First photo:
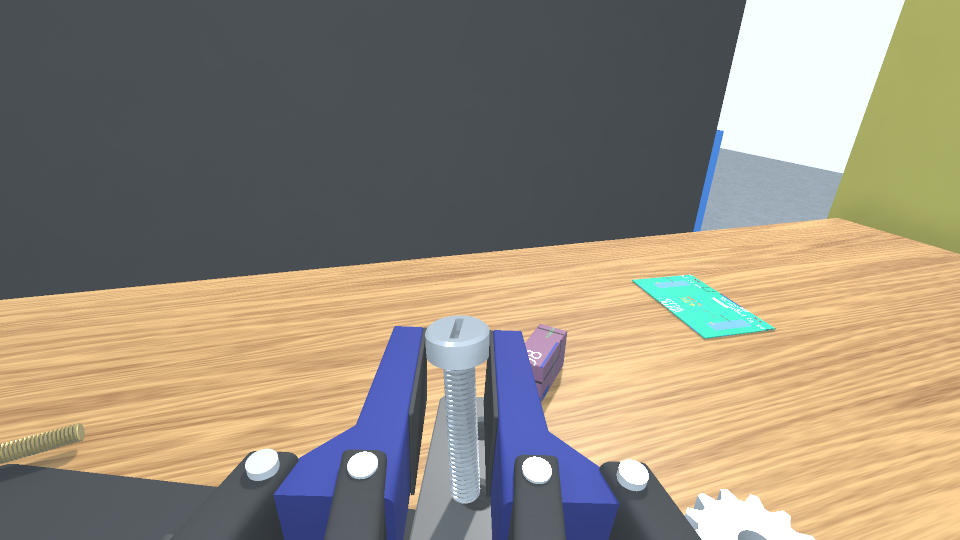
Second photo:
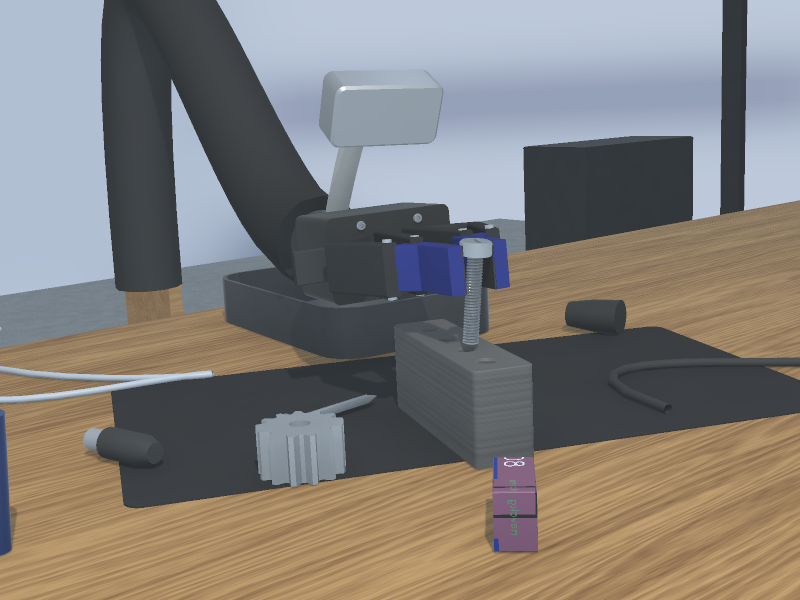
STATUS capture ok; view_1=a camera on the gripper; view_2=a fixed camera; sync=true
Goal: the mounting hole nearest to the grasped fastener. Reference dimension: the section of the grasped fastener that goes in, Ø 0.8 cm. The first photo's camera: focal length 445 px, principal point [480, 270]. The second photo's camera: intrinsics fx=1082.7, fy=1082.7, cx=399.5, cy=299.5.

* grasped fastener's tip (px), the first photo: [465, 492]
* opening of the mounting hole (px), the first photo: [477, 494]
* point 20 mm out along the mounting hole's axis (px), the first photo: [479, 439]
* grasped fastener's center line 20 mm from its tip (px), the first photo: [462, 431]
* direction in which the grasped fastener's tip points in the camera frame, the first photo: [0.03, 0.94, 0.33]
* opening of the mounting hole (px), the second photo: [466, 349]
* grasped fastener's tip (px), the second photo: [470, 342]
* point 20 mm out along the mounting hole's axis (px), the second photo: [464, 307]
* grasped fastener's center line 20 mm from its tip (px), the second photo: [472, 301]
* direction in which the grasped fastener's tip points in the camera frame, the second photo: [-0.04, 0.97, 0.25]
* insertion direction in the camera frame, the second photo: [0.05, 0.98, 0.19]
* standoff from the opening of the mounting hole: 2.5 mm
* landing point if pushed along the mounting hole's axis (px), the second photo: [470, 347]
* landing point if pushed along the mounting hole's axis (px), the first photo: [465, 498]
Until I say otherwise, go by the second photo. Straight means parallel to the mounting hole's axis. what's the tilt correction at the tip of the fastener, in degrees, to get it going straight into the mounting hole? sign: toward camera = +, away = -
+3.2°
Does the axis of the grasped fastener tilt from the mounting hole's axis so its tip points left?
yes
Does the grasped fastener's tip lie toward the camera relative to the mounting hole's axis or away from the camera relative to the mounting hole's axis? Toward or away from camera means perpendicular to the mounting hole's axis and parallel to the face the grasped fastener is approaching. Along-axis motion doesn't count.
away
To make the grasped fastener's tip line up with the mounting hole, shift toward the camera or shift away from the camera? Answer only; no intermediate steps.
toward
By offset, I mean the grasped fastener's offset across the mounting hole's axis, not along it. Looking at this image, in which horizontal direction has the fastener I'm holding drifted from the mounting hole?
To the right.
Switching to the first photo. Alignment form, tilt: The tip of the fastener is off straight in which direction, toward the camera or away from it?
The tip is off straight by 4.9° toward the camera.
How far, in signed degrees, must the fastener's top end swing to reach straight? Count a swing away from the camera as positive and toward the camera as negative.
-4.9°
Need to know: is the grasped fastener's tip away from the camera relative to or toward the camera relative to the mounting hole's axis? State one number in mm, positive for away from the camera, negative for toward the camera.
-1.6
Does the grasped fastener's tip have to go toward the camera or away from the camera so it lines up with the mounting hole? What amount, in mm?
1.6 mm away
